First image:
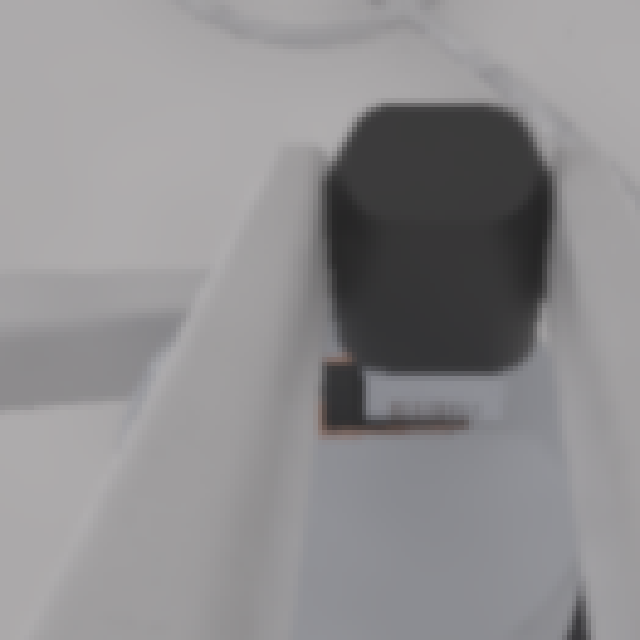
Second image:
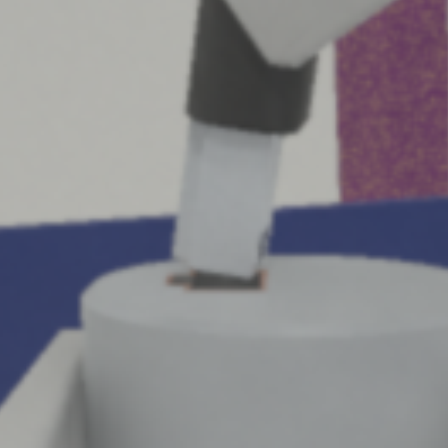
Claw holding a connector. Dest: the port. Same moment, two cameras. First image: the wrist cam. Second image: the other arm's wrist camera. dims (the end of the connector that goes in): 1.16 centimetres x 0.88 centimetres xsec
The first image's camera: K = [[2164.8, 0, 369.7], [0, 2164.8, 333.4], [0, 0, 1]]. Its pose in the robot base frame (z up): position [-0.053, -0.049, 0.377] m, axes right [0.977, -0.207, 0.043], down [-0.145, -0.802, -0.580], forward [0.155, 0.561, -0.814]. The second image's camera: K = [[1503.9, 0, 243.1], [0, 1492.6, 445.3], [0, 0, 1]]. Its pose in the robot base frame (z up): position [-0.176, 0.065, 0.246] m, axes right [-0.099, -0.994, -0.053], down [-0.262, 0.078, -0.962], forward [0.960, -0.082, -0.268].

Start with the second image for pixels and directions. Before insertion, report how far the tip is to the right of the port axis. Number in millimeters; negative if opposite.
0
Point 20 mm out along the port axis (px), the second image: (227, 80)
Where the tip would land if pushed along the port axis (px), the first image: (434, 390)
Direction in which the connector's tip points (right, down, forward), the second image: [-0.14, 0.93, 0.35]
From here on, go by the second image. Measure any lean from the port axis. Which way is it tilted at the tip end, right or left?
left
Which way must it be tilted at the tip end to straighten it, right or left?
right
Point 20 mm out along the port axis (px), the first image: (402, 264)
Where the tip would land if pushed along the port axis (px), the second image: (227, 273)
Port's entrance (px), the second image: (227, 280)
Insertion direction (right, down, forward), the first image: [-0.04, 0.53, 0.84]
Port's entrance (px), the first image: (390, 393)
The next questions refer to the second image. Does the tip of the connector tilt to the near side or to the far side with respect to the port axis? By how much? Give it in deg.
4° to the far side
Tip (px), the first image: (435, 383)
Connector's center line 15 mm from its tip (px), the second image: (247, 120)
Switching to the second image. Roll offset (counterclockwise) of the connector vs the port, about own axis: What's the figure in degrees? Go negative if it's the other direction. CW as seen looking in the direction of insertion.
-6
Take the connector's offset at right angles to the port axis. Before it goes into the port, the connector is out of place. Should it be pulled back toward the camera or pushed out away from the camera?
Pulled back
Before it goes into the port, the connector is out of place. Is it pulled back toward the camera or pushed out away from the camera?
Pushed out
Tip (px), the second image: (227, 263)
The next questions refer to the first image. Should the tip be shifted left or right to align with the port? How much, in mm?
4 mm left
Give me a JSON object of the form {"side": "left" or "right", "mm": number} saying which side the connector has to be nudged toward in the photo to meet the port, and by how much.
{"side": "left", "mm": 4}
